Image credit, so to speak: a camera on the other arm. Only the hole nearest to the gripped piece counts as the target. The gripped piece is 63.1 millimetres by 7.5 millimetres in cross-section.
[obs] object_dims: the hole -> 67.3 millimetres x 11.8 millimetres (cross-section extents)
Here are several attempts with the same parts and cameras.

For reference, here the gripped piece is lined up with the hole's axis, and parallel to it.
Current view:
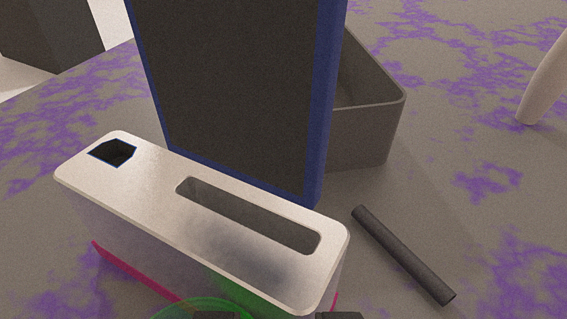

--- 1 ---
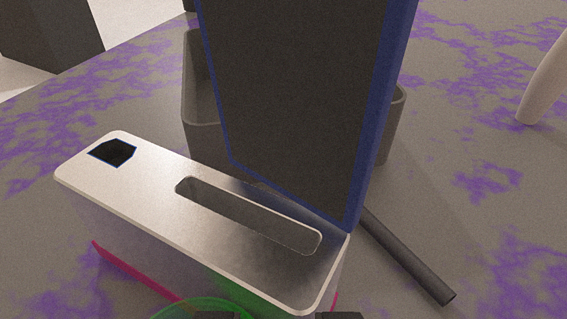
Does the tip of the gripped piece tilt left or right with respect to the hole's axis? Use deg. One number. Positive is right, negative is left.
3
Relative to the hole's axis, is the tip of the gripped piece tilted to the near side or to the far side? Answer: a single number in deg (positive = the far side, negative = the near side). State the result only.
5
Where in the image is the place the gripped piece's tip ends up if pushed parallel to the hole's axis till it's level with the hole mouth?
(287, 195)
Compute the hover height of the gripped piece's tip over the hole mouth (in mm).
4 mm

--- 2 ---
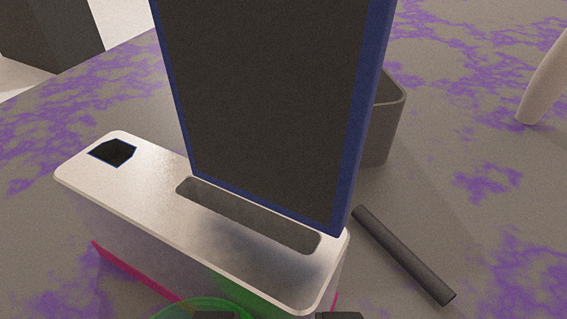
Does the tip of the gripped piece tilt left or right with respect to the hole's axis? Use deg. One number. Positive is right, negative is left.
0
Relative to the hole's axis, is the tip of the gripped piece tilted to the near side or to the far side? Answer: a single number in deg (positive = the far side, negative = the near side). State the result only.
0
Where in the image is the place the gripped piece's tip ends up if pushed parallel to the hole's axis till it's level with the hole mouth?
(263, 219)
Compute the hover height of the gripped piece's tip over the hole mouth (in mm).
13 mm

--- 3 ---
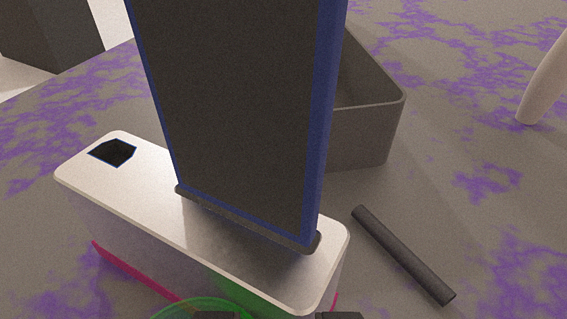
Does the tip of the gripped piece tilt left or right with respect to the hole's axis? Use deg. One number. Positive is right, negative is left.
0
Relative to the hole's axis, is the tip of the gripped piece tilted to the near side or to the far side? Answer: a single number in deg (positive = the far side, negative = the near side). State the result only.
0
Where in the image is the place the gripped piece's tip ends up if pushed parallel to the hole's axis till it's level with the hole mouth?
(242, 210)
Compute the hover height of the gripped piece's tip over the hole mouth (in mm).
1 mm

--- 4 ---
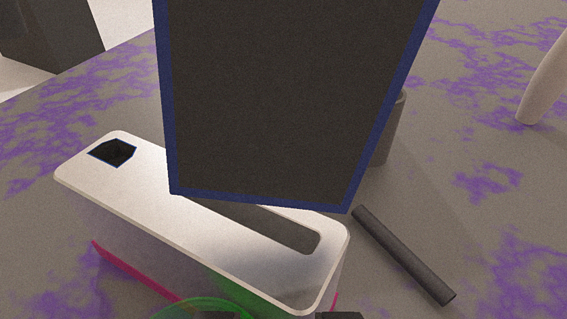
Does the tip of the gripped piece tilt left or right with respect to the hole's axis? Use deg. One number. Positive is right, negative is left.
-9
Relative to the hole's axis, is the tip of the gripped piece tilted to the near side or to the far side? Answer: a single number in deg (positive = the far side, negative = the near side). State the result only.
-2
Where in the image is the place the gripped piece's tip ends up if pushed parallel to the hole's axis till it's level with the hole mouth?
(261, 227)
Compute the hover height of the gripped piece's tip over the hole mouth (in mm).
17 mm
